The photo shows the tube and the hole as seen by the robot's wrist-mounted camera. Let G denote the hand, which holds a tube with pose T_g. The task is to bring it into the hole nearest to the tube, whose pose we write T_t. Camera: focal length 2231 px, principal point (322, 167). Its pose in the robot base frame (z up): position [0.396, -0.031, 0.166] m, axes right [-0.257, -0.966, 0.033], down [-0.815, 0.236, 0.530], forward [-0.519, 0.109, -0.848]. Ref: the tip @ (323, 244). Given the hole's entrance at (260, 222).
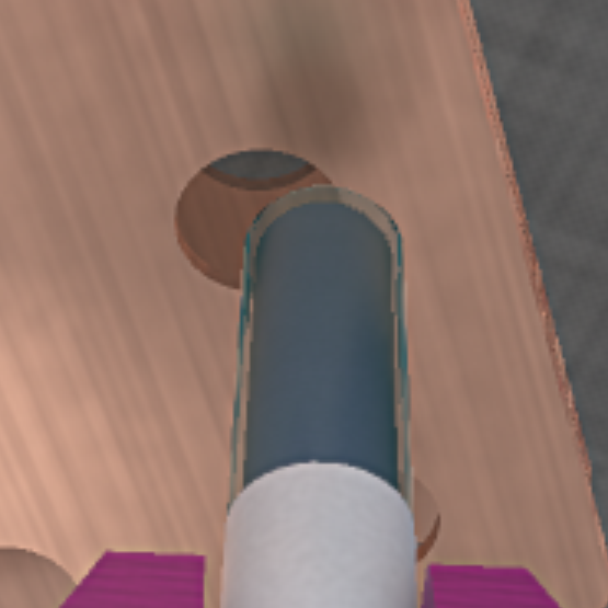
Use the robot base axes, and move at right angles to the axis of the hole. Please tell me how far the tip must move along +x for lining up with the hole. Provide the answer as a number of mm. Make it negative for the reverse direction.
-3
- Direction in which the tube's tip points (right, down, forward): [0.01, -0.57, 0.82]
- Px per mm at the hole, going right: 13.3
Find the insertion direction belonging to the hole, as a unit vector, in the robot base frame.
[0.00, 0.00, -1.00]
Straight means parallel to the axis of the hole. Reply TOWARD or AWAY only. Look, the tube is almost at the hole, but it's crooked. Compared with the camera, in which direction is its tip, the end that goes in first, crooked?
TOWARD
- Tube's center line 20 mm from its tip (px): (321, 432)
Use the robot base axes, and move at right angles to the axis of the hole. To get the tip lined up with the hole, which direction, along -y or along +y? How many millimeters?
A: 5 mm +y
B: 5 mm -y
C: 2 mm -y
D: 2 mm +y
A
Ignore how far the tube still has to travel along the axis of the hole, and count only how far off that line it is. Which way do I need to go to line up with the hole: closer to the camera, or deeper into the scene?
Deeper into the scene.
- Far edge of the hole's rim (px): (263, 292)
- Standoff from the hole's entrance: 9 mm
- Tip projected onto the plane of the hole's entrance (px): (319, 178)
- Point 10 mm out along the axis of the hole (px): (261, 299)
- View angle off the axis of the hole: 33°
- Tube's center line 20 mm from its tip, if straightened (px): (334, 421)
